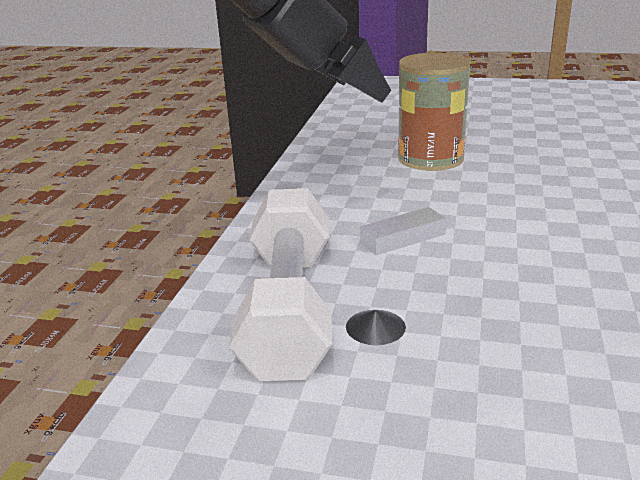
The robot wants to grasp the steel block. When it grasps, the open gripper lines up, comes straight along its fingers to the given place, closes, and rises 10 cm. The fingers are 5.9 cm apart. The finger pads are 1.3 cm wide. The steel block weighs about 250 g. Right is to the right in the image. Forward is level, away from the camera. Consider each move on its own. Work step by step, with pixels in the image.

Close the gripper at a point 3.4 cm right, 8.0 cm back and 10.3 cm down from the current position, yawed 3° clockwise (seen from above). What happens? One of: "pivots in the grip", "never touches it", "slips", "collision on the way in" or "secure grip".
Open fingertips: [392, 212] and [427, 239]
Their height above the table: 1.3 cm
Way in: clear.
The fingers overlap it by 1.2 cm from their tips.
Width at the pads: 2.6 cm
Once gripped, the pads press on it head-on.
Weight: about 250 g
Center of mass: [403, 230]
The pads can hold that.
Answer: secure grip

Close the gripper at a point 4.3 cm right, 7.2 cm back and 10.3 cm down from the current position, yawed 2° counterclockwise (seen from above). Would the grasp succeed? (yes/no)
Open fingertips: [398, 208] and [439, 233]
Their height above the table: 1.3 cm
Way in: clear.
The fingers overlap it by 1.2 cm from their tips.
Width at the pads: 2.6 cm
Once gripped, the pads press on it head-on.
Weight: about 250 g
Center of mass: [403, 230]
The pads can hold that.
Answer: yes
